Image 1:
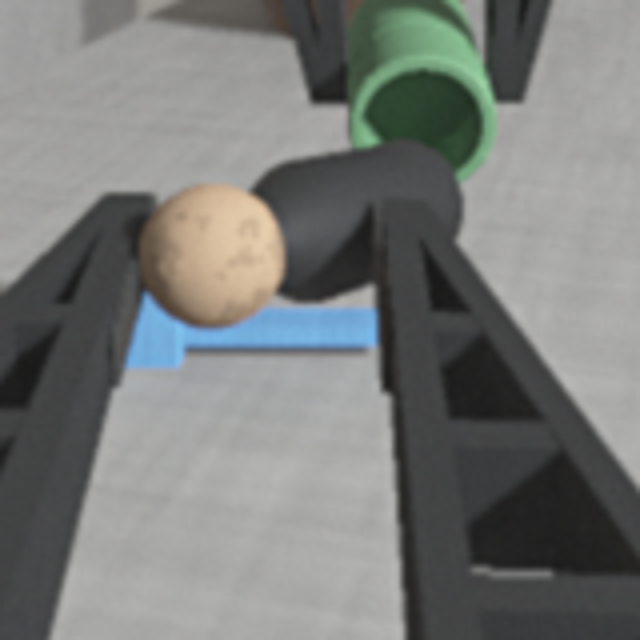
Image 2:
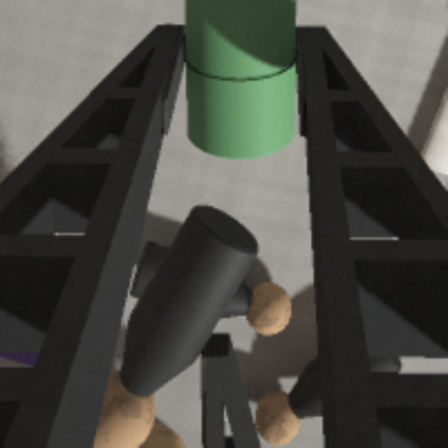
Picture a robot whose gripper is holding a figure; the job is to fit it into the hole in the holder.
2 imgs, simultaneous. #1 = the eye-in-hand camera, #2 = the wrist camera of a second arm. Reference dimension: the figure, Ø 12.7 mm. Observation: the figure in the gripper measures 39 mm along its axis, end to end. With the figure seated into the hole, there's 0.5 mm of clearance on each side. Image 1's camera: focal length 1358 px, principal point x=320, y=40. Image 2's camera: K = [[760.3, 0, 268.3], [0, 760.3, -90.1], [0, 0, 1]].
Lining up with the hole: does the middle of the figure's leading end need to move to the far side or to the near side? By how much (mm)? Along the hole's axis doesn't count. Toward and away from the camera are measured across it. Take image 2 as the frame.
1.4 mm to the near side

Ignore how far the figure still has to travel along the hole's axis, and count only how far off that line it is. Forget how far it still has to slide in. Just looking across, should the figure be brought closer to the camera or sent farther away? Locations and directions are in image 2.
closer

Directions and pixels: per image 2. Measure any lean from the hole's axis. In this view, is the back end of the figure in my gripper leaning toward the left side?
Yes

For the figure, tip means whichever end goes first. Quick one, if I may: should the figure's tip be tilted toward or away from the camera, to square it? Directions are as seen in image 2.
Toward
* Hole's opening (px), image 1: x=422, y=126
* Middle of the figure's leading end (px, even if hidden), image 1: x=408, y=203
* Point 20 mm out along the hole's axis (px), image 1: x=433, y=202
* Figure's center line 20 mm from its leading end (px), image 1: x=301, y=232
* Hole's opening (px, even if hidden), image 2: x=240, y=132
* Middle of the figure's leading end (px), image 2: x=227, y=226
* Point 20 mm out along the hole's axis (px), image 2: x=240, y=245
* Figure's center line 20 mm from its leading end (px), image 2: x=162, y=336
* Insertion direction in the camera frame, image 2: [0.01, -0.98, -0.21]
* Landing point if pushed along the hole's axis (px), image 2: x=226, y=128
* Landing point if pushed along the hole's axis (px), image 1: x=401, y=137

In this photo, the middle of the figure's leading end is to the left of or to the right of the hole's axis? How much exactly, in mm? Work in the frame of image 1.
2.4 mm left

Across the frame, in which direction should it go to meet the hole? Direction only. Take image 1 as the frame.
right
